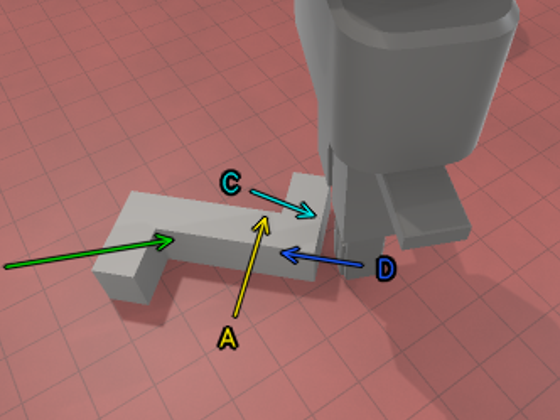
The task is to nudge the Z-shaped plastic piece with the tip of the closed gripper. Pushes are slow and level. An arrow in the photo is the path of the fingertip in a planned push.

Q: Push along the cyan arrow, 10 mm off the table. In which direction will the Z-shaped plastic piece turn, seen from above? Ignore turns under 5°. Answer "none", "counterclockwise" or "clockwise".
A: clockwise

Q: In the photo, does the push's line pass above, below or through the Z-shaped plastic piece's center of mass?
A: Above it

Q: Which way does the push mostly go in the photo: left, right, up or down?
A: right

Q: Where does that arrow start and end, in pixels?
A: From (252, 191) to (313, 215)
